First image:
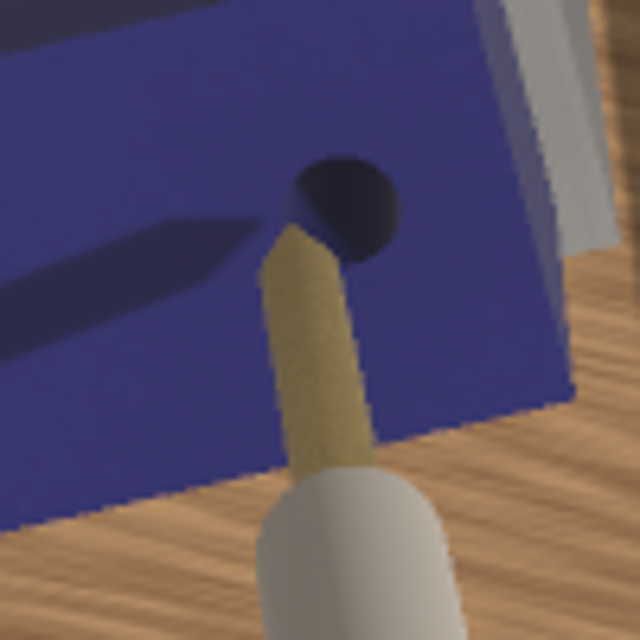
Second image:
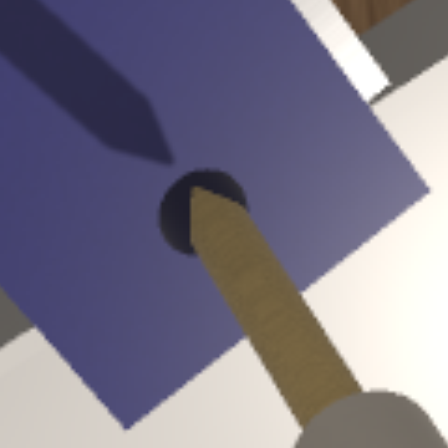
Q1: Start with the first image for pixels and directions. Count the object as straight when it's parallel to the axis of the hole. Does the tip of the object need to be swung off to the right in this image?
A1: Yes.
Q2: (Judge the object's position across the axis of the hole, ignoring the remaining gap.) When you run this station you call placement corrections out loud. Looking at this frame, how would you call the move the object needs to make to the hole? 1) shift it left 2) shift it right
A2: 2
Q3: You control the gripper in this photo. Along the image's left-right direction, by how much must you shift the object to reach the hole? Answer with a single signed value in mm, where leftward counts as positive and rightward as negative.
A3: -3 mm
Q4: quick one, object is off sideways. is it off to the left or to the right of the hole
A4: to the left
